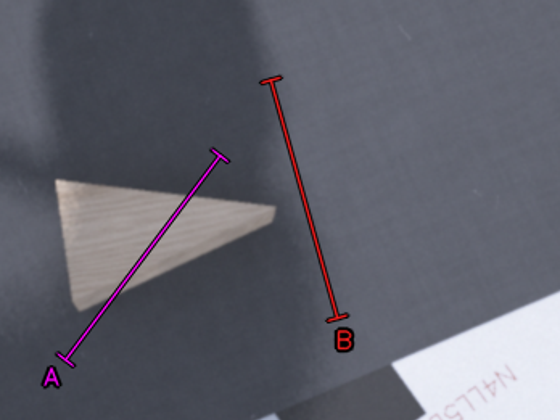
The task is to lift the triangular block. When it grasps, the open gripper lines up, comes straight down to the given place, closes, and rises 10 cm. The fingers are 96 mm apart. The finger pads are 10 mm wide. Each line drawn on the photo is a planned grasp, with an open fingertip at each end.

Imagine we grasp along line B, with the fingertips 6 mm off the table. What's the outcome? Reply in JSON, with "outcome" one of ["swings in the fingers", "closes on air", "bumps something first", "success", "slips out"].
{"outcome": "closes on air"}
